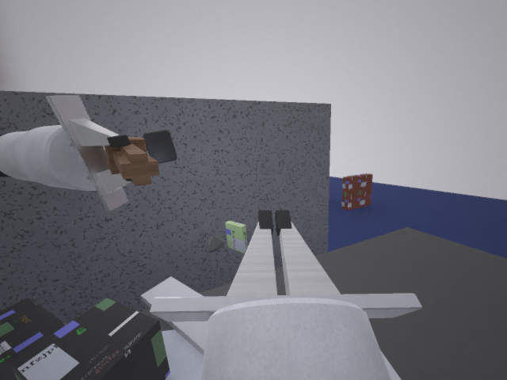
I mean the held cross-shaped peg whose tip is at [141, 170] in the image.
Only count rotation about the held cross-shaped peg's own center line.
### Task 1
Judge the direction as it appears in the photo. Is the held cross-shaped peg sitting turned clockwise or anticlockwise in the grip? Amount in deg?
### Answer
Clockwise, 10.5 degrees
